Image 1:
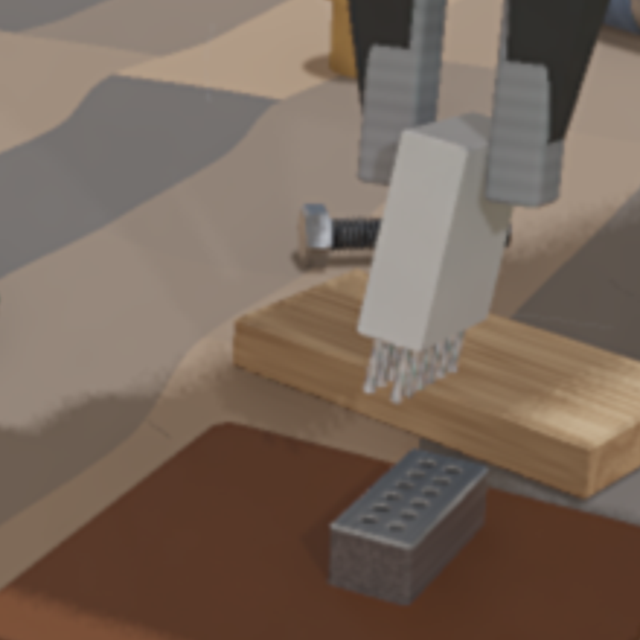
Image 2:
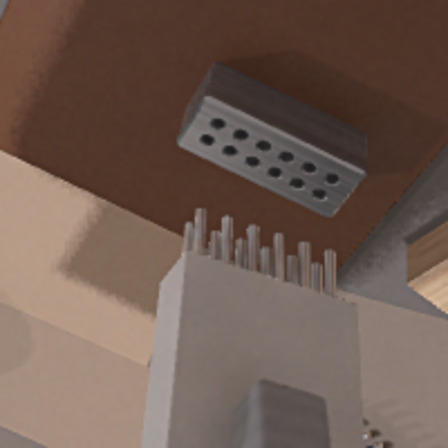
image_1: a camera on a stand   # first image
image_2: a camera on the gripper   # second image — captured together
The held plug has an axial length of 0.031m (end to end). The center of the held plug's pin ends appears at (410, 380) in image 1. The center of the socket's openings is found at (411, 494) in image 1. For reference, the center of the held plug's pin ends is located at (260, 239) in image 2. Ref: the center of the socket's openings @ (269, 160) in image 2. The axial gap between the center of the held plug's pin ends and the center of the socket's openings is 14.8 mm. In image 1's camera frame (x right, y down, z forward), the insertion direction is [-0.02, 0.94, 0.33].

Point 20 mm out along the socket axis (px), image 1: (421, 342)
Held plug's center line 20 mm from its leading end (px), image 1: (448, 222)
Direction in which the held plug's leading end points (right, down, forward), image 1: [-0.19, 0.95, 0.24]
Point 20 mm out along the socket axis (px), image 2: (249, 277)
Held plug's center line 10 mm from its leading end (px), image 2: (257, 315)
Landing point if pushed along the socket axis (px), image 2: (274, 155)
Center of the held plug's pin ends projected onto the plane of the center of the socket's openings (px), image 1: (403, 491)

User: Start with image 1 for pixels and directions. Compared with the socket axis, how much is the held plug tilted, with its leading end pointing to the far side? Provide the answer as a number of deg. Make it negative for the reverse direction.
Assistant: -6

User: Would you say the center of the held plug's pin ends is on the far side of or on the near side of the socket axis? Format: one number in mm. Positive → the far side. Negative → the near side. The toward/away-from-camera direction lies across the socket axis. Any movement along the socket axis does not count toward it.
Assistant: 1

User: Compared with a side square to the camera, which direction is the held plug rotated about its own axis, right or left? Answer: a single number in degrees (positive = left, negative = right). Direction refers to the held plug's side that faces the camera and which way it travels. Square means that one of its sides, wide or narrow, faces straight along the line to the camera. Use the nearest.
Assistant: 19

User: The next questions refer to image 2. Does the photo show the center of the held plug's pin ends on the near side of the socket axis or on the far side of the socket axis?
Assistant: Near side

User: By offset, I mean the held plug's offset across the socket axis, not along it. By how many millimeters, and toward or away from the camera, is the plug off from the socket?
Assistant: 1 mm toward the camera.
